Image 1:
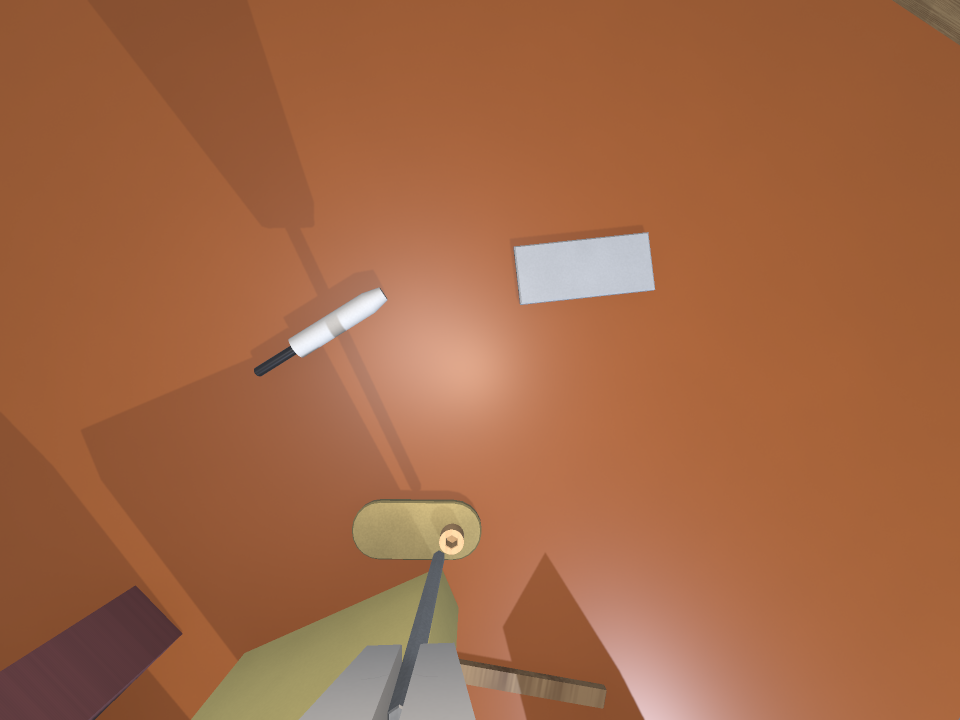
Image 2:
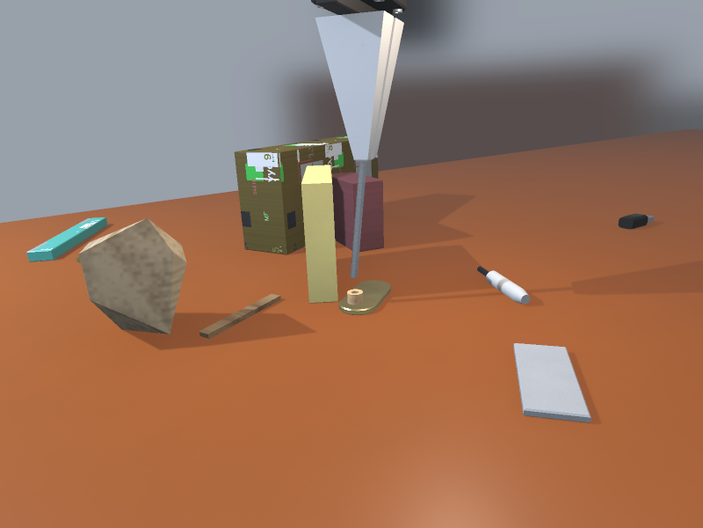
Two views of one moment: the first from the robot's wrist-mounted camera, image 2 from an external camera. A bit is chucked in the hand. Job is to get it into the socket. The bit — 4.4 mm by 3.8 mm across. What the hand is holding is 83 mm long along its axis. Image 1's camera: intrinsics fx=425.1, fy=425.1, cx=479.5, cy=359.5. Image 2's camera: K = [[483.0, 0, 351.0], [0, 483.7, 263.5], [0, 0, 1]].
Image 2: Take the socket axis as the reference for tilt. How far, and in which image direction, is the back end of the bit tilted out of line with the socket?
6° to the right
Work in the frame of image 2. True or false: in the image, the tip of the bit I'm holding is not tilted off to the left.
False
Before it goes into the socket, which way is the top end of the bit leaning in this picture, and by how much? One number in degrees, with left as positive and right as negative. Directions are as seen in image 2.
-6°
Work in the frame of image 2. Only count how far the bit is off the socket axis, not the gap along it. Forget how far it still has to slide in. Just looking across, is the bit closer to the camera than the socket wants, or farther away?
farther away
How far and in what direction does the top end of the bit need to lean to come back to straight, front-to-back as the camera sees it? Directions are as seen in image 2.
2° away from the camera
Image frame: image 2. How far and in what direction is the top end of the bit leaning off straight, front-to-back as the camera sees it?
2° toward the camera
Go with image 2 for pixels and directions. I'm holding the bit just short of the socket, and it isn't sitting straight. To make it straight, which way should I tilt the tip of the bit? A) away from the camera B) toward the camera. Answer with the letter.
B
